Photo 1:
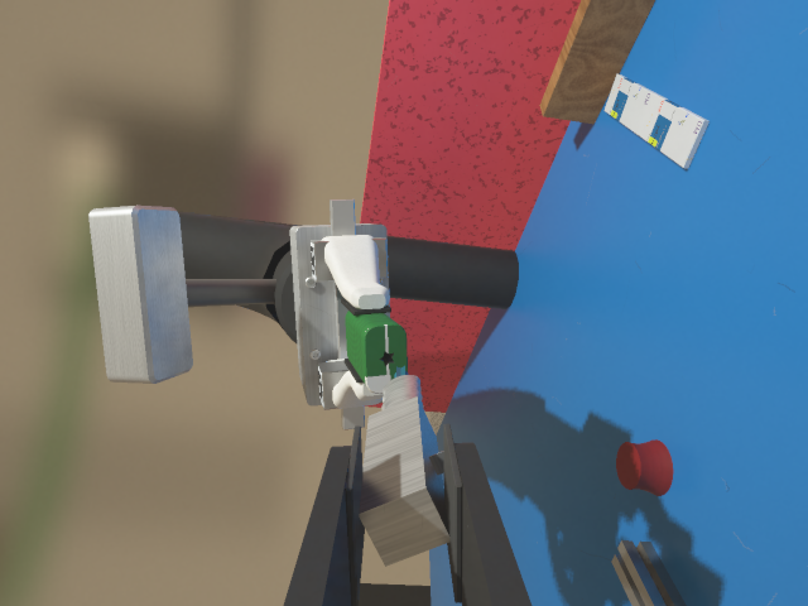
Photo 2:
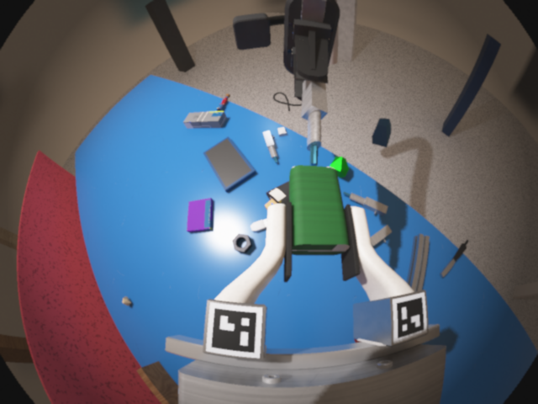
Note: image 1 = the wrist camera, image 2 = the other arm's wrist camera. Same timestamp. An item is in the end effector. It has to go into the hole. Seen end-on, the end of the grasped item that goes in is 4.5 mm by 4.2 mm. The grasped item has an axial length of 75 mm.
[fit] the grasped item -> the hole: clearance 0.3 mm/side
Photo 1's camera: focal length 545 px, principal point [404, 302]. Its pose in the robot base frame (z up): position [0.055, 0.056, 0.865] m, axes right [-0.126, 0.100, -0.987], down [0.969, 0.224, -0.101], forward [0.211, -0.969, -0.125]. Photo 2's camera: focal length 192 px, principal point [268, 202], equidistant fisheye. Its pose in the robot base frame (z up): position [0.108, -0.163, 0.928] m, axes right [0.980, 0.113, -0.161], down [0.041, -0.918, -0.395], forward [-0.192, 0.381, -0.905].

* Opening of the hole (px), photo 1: [387, 358]
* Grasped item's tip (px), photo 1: [401, 371]
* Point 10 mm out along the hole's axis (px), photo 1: [394, 366]
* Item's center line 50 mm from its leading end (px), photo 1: [403, 454]
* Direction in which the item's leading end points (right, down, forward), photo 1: [-0.01, -0.25, 0.97]
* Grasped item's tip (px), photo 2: [313, 164]
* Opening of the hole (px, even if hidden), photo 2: [312, 175]
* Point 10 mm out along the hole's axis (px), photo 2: [310, 161]
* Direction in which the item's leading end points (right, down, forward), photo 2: [-0.13, 0.95, -0.30]
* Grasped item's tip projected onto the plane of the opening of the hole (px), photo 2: [315, 178]
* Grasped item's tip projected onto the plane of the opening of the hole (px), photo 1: [393, 363]
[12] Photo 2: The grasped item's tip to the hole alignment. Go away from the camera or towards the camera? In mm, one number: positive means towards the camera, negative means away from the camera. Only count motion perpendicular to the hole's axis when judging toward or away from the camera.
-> +3
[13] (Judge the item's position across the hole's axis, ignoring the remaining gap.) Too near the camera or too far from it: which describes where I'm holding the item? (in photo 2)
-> Too far from it.
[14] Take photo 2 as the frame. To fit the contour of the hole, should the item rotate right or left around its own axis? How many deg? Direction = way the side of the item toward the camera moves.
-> Left, 22 deg
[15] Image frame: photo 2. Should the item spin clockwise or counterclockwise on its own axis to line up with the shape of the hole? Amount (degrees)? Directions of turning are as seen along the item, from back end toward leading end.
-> Clockwise, 22 deg
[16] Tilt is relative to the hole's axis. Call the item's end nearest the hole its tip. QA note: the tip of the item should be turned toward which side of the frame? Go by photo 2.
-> Right
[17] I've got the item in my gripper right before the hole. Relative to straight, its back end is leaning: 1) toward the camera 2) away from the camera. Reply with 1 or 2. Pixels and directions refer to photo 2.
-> 1
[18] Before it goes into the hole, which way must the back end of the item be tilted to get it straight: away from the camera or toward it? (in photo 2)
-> The back end must be tilted 13° away from the camera.
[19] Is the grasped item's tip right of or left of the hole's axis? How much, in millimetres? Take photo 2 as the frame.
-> Right, 1 mm
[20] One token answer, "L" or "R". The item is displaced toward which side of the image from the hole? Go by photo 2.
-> R
